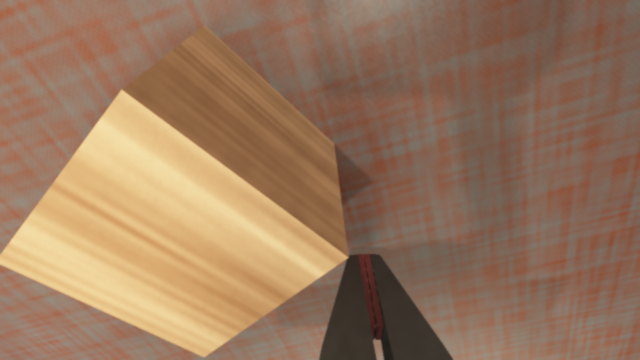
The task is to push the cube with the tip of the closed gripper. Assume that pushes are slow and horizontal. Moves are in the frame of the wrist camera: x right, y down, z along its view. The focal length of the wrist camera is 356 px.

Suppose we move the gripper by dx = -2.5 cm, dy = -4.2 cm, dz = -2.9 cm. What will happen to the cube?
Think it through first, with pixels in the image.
The push goes from (363, 259) to (288, 136).
In the image, it goes mostly up.
The center of mass is at (204, 188). Projected to the push's height, it's at (220, 152).
The push's line passes right of the center of mass.
Pushing up, right of the center of mass, turns it counterclockwise.
Answer: It slides, and turns counterclockwise by about 30° (seen from above).
